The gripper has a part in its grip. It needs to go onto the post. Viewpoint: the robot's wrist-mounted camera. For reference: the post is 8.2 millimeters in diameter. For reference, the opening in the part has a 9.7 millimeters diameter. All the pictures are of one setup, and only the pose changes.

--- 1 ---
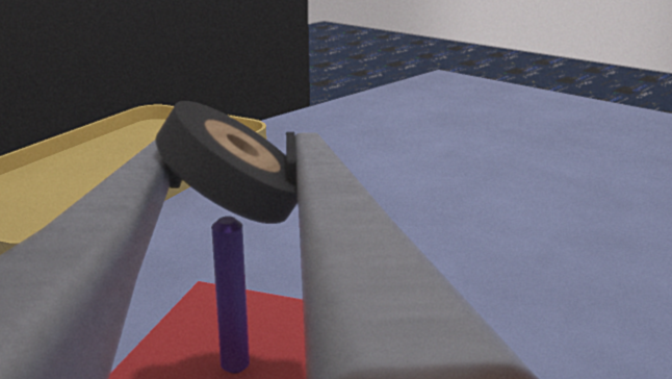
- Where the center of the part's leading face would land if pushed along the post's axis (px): [224, 227]

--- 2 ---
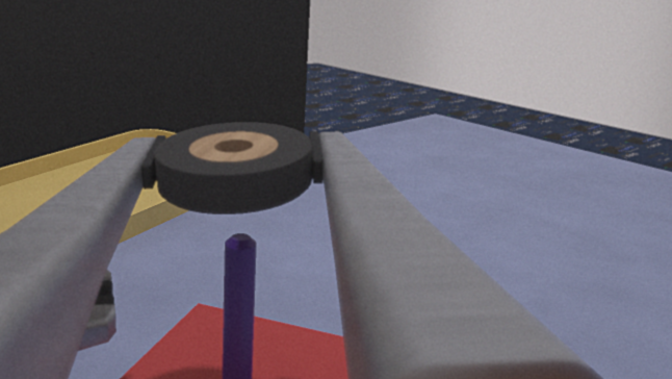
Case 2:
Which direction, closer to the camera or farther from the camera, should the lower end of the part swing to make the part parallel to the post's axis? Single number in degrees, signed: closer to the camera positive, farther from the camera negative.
3
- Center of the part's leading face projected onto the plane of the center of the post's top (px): [234, 236]

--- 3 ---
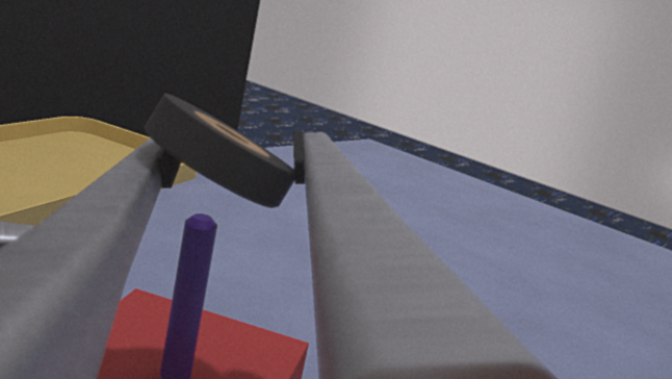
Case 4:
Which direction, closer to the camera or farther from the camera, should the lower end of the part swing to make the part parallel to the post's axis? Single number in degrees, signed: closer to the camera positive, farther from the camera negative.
-9
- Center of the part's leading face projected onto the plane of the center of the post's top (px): [203, 215]
